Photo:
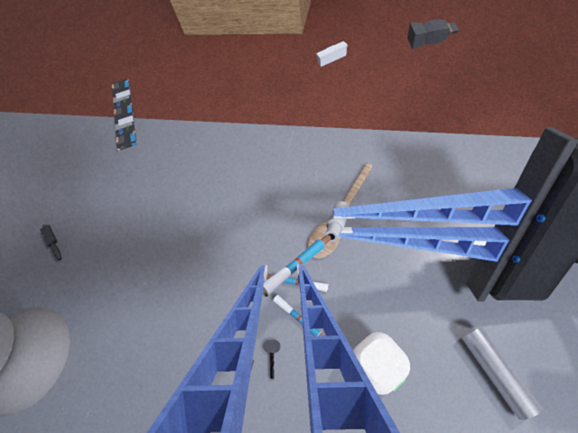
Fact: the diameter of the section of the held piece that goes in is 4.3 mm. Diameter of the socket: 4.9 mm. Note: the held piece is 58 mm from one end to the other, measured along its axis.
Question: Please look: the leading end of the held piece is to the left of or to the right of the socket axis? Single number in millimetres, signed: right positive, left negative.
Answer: -1.3
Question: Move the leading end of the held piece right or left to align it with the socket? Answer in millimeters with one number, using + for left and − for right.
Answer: -1.3
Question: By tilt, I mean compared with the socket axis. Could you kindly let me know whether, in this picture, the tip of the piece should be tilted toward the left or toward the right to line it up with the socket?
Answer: The tip should be tilted toward the left.
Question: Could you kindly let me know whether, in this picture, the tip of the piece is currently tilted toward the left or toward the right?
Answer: The tip is tilted toward the right.
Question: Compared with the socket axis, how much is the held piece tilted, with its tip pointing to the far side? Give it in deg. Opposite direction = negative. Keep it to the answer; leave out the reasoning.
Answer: -5
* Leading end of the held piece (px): (328, 237)
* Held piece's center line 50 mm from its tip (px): (274, 282)
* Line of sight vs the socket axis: 39°
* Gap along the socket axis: 1.3 mm
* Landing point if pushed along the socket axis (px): (329, 236)
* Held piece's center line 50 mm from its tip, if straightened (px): (306, 295)
